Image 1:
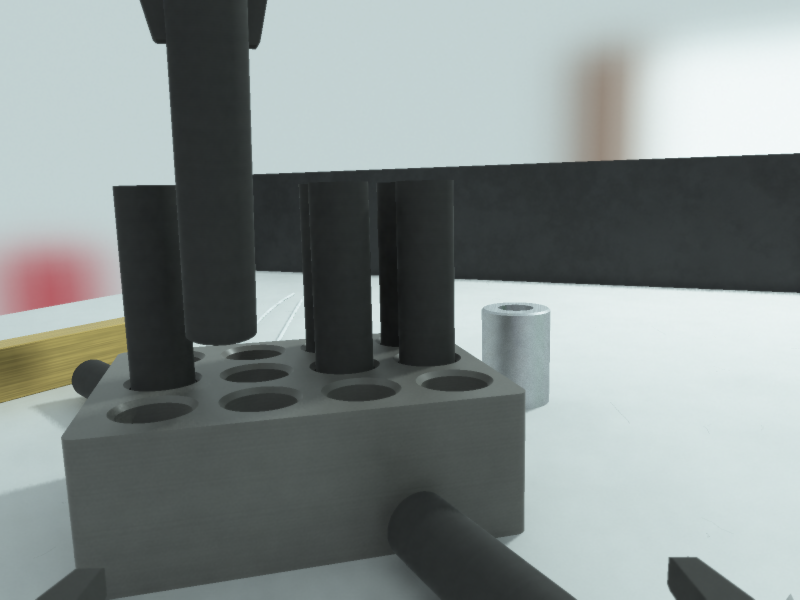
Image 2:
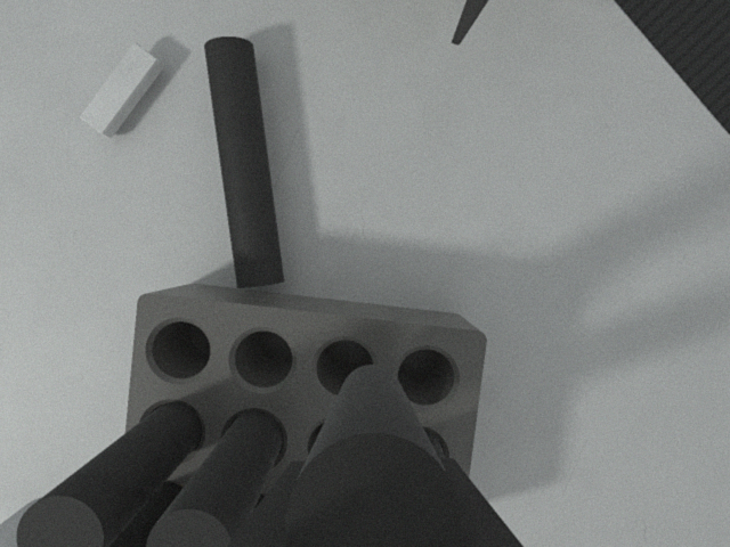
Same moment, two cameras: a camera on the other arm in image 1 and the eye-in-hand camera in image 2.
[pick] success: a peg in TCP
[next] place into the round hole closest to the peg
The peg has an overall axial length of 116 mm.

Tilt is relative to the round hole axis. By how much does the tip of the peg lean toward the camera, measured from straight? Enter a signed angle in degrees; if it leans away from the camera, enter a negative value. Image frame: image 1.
-10°
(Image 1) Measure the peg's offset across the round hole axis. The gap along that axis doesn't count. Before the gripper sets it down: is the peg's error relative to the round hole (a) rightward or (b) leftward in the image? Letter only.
b
